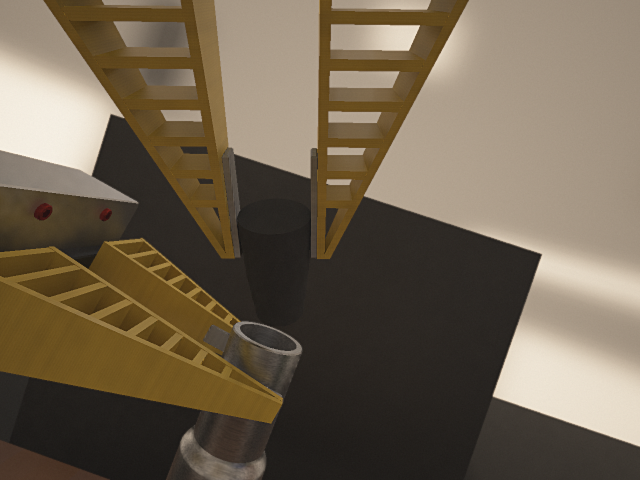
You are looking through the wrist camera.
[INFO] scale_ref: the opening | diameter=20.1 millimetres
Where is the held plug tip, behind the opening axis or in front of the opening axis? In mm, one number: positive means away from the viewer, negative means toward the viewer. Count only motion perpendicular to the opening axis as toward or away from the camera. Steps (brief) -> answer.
Leading end at (279, 309), opening at (268, 336)
Gap along the axis ≈ 10.3 mm
Pushed straight in, it lands at (268, 338)
Its miss has a component of 1.6 px toward the viewer
Scale that way ≈ 0.93 px/mm
Offset = 1.6 / 0.93 = 1.7 mm
Answer: -1.7
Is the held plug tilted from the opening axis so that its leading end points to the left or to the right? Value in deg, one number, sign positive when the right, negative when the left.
18
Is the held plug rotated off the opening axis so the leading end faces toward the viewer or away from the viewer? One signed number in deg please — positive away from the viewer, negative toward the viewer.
33
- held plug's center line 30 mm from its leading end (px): (275, 231)
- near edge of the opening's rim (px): (265, 345)
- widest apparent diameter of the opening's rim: 60 px
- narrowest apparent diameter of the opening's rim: 18 px
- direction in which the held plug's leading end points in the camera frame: [-0.01, 0.84, 0.54]
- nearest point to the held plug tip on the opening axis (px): (279, 308)
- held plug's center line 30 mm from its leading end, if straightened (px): (312, 224)
